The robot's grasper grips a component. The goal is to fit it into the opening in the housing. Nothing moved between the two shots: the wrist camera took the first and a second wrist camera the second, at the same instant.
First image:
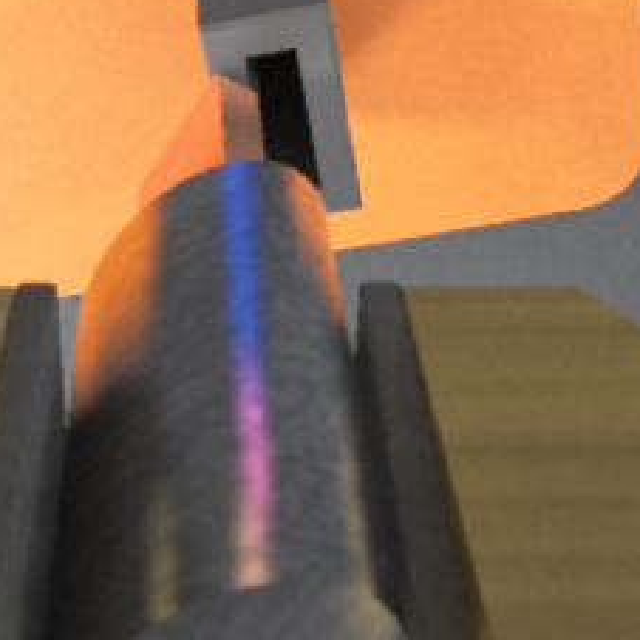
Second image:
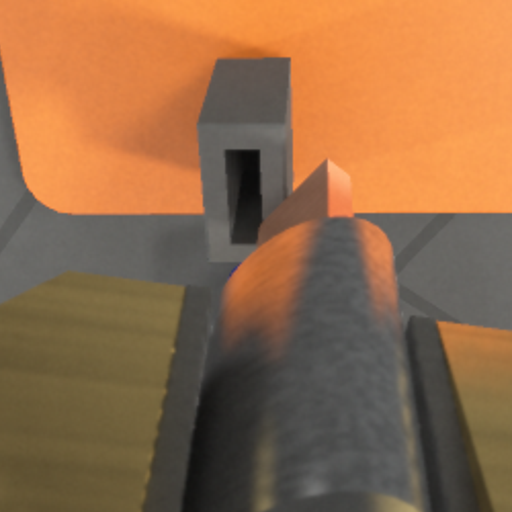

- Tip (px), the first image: [195, 139]
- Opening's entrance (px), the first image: [284, 124]
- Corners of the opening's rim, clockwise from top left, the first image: [243, 56], [296, 47], [322, 187], [272, 196]
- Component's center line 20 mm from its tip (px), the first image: [202, 349]
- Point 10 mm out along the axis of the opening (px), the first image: [297, 214]
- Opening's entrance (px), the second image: [244, 198]
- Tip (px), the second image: [303, 199]
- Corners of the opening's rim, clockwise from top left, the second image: [224, 149], [259, 149], [263, 244], [230, 244]
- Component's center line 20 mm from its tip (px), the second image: [299, 335]
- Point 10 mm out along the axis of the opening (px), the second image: [235, 257]
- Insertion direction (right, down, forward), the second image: [0.02, -0.42, 0.91]
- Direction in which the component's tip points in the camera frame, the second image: [0.03, -0.42, 0.91]
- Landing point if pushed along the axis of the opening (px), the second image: [303, 198]
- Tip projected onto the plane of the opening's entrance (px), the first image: [195, 138]

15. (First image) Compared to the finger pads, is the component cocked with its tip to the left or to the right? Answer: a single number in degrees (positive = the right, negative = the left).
-2

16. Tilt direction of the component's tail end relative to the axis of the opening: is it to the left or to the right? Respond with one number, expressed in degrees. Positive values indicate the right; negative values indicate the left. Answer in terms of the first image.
0

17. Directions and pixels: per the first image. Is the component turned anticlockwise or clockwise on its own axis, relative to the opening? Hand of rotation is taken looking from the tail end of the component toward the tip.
Clockwise

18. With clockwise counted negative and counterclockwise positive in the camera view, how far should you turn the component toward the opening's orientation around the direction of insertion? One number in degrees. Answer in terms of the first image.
+42°

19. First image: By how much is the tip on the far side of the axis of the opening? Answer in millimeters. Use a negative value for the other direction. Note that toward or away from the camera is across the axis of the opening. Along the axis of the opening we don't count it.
0

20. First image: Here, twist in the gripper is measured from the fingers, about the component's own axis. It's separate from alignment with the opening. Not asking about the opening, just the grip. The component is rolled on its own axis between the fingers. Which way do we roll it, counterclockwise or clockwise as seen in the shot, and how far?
Counterclockwise, 31°

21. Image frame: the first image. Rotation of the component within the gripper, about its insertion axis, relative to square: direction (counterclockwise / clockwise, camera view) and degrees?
clockwise, 31°

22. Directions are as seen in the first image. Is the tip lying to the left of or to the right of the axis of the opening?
Left

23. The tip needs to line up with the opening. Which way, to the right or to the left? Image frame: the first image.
Right

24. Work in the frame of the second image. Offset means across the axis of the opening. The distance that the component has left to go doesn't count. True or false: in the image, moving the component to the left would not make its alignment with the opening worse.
True

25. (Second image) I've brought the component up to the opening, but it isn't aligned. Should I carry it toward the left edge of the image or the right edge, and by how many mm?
The left edge, 6 mm

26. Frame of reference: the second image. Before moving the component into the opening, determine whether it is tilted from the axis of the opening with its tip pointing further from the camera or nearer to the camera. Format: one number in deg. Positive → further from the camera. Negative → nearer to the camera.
0
